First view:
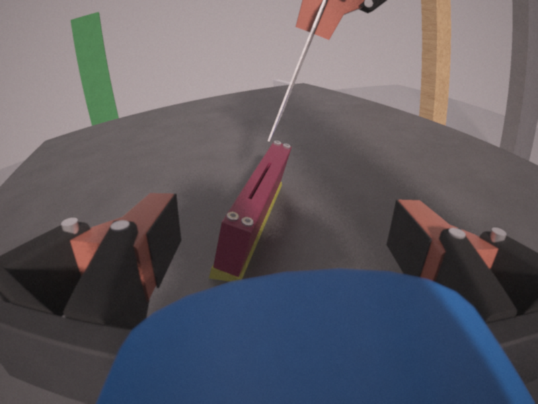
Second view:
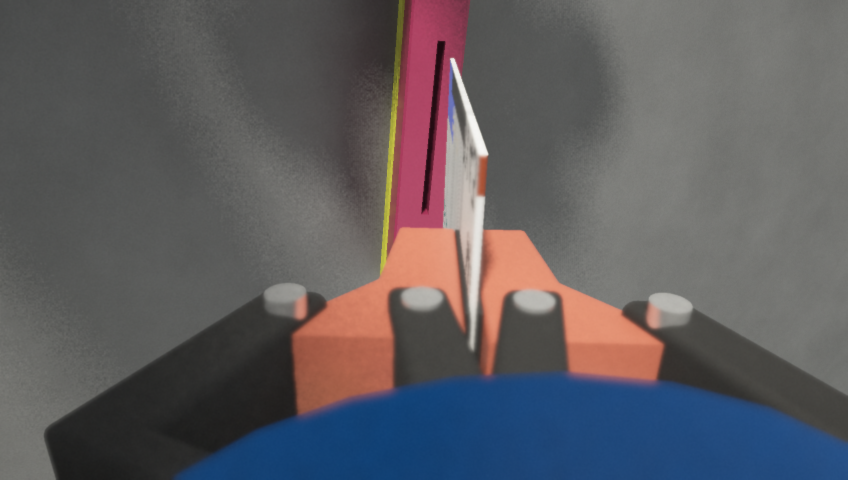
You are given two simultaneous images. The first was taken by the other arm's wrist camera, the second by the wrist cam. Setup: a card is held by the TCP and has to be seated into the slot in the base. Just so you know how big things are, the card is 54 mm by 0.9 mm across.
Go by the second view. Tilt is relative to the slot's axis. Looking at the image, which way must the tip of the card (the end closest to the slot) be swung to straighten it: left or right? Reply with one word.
left
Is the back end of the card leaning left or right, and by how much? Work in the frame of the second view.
Left, 5°
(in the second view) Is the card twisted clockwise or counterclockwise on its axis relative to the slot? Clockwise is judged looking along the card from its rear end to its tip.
Counterclockwise
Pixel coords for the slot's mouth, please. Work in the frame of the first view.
x=261, y=178
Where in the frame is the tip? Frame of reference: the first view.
x=275, y=126
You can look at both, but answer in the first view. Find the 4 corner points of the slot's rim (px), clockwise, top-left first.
x=268, y=162, x=271, y=163, x=251, y=199, x=247, y=198
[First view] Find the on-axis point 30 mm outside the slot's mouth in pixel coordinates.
x=272, y=139
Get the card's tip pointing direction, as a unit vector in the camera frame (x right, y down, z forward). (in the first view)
[-0.33, 0.77, 0.54]
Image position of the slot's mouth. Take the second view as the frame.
x=432, y=132
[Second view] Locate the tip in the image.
x=447, y=167
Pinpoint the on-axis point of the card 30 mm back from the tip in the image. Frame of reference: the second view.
x=451, y=208
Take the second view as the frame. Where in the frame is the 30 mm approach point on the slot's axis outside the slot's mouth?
x=443, y=157
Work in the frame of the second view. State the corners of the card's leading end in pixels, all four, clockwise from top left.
x=450, y=64, x=453, y=64, x=444, y=257, x=441, y=257
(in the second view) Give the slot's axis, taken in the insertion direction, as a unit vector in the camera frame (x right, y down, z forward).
[-0.08, -0.39, 0.92]
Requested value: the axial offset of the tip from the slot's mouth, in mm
38.8 mm
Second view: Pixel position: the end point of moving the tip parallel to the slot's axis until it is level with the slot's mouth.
x=432, y=133
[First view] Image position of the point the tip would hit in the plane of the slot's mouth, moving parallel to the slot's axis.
x=261, y=178
